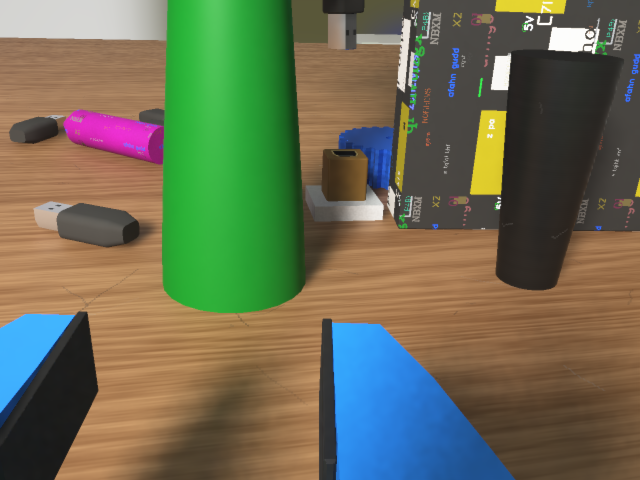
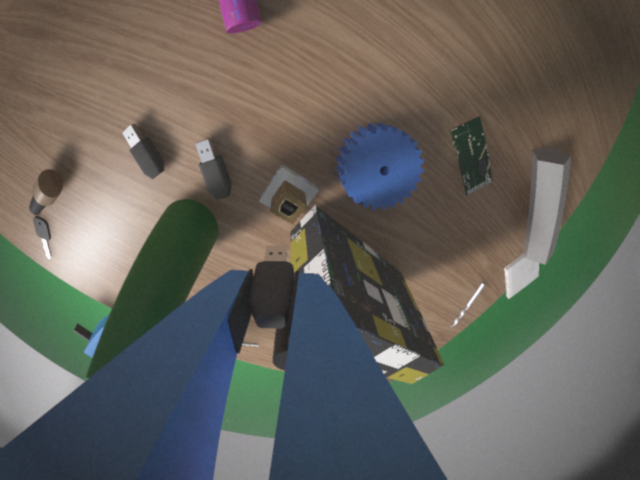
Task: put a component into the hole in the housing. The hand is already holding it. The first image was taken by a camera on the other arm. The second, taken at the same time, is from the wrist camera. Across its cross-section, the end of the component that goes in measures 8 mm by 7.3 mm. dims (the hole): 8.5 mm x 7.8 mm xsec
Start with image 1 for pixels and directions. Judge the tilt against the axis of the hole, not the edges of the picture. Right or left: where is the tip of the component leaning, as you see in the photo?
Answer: right
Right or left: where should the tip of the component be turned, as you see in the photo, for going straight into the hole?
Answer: left
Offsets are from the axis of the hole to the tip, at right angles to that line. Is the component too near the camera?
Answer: Yes
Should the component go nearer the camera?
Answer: No
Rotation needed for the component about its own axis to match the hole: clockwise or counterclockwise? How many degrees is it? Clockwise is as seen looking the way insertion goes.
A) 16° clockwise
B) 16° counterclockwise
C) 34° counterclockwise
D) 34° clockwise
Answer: D
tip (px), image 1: (343, 49)
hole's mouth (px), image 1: (345, 153)
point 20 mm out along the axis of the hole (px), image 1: (348, 100)
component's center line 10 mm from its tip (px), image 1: (343, 19)
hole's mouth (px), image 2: (288, 208)
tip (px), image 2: (277, 252)
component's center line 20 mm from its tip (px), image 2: (273, 285)
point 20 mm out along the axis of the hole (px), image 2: (288, 227)
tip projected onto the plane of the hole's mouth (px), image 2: (280, 209)
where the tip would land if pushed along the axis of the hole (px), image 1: (338, 155)
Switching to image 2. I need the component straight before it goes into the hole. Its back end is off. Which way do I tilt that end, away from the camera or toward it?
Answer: Away from the camera.
